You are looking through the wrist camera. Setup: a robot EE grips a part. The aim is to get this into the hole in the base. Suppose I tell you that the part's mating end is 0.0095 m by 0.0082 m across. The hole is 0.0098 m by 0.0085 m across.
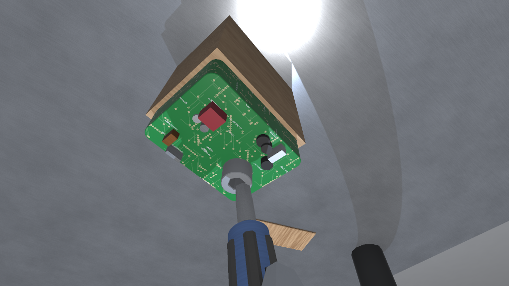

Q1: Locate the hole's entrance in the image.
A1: (236, 183)

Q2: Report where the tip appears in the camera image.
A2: (242, 188)

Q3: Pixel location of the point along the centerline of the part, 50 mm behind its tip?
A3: (252, 265)

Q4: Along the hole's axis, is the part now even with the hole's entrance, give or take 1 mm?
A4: Yes

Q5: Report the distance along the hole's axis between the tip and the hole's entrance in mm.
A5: 1 mm

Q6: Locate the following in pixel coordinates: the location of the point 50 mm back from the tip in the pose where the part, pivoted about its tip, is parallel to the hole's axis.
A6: (238, 272)

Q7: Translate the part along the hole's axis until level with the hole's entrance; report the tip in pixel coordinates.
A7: (242, 187)

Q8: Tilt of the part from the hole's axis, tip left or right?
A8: Left

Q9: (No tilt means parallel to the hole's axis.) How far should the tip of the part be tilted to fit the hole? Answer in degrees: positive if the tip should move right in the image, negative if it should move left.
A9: +7°

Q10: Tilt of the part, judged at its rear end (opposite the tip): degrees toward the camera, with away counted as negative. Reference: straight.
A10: 6°

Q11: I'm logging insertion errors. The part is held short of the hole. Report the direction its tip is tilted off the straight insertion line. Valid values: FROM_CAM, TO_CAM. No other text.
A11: FROM_CAM

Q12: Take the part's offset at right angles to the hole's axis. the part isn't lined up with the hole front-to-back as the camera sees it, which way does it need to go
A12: forward, toward the camera

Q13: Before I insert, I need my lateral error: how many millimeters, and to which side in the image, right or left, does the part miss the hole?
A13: 4 mm, right

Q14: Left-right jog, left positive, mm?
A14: 4 mm
